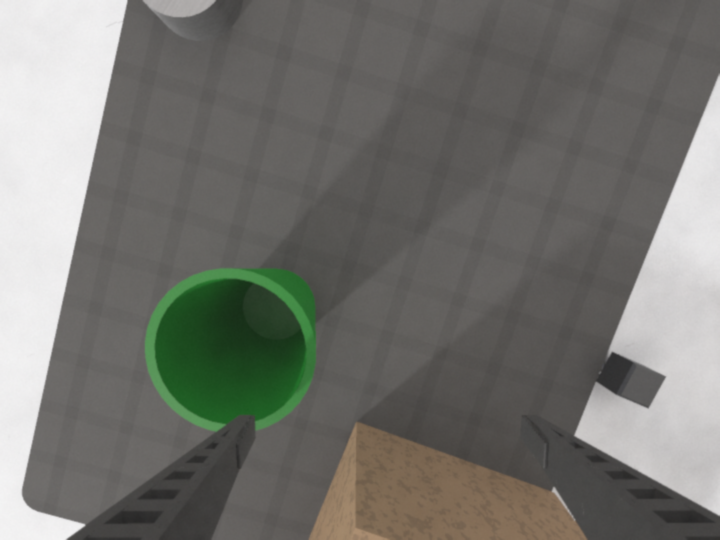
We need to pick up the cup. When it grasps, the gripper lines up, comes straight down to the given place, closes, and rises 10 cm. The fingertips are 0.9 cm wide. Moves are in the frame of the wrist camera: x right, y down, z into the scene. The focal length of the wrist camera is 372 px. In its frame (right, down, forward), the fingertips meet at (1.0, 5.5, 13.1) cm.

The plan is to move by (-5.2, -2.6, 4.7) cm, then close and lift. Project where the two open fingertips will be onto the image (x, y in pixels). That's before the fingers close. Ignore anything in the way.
(174, 331) and (369, 331)

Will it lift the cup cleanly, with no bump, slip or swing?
Yes
